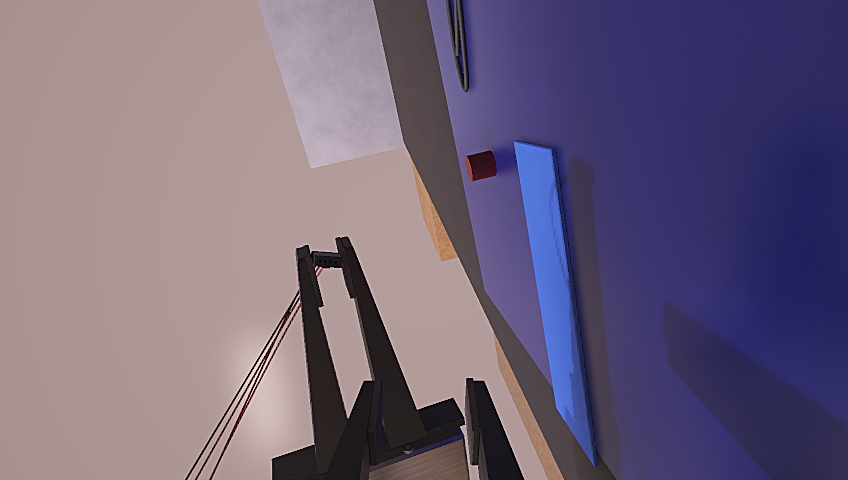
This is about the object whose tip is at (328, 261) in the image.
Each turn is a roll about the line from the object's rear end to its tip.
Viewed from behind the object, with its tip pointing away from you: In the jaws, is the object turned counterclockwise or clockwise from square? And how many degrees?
Counterclockwise, 18°
